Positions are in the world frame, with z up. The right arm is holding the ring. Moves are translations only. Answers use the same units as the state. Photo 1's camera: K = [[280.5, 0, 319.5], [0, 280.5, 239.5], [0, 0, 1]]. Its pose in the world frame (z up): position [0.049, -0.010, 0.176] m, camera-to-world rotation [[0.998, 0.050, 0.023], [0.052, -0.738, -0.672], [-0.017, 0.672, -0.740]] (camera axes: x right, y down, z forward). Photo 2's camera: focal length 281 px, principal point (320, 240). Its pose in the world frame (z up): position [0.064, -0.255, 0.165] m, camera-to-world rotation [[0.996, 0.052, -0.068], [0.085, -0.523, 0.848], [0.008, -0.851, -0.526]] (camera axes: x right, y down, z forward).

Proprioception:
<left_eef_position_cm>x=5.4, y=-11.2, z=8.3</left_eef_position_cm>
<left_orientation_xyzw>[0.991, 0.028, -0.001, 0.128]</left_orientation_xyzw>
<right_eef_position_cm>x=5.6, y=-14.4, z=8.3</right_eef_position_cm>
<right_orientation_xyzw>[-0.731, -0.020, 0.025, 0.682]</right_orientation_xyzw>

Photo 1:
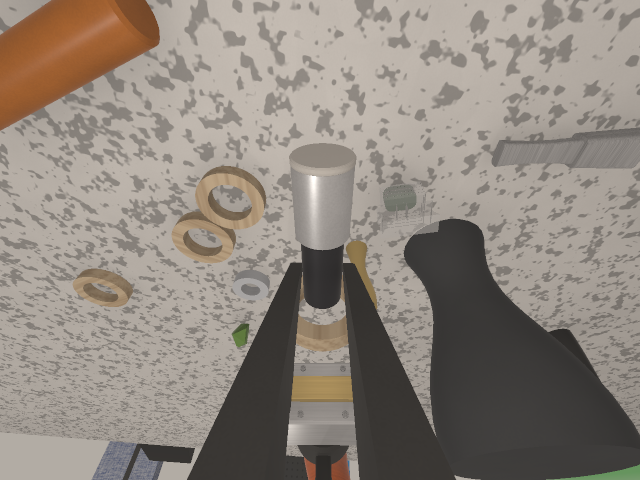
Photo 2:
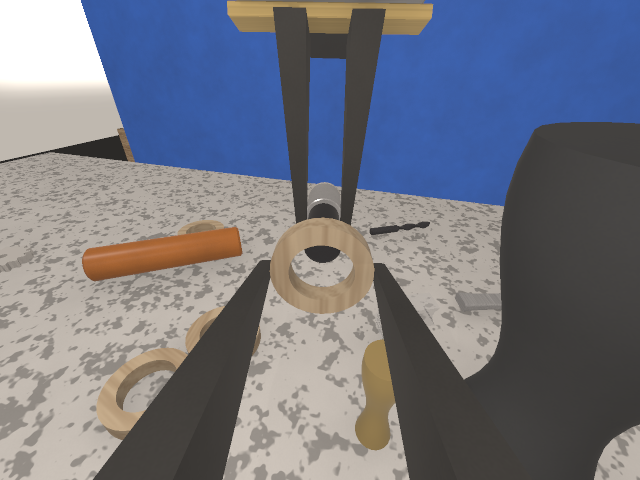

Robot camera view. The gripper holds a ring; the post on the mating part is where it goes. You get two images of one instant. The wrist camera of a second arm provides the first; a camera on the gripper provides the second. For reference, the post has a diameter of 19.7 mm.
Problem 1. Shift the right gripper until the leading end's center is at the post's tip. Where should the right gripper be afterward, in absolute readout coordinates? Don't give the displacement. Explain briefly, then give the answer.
Now at x=5.6, y=-14.4, z=8.3
Move by x=-0.1, y=0.8, z=0.3
x: 5.6 - 0.1 = 5.5
y: -14.4 + 0.8 = -13.6
z: 8.3 + 0.3 = 8.6
Answer: x=5.5, y=-13.6, z=8.6
